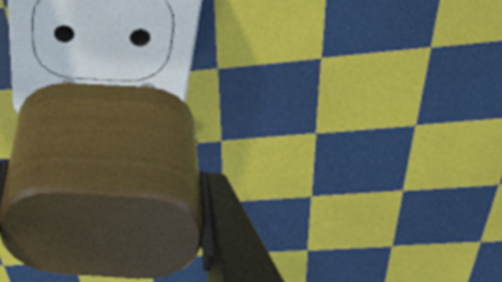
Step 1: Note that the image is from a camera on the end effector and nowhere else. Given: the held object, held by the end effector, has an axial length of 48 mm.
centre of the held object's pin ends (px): (107, 86)
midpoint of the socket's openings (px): (102, 35)
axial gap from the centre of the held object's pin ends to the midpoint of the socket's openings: 13 mm
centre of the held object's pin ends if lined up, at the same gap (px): (99, 66)
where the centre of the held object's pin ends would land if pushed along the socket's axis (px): (109, 55)
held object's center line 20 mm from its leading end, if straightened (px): (104, 142)

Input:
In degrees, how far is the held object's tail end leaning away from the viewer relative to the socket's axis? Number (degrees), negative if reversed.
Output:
0

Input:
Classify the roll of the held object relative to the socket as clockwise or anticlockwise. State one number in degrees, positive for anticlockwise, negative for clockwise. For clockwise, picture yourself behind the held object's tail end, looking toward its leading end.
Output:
0

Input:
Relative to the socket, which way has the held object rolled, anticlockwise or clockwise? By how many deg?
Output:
0 degrees

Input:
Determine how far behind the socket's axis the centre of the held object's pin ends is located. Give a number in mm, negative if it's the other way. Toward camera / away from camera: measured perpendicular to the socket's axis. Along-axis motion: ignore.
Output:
6

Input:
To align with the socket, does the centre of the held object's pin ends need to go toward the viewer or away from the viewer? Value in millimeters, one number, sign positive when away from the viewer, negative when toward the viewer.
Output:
-6

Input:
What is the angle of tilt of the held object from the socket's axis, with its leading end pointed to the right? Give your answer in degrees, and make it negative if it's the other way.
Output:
0

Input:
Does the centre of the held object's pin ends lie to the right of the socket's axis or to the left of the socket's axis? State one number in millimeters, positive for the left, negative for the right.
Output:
-2

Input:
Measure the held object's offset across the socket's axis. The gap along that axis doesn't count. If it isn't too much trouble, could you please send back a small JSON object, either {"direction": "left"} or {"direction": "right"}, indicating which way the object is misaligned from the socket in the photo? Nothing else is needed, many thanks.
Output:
{"direction": "right"}
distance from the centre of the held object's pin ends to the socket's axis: 6 mm
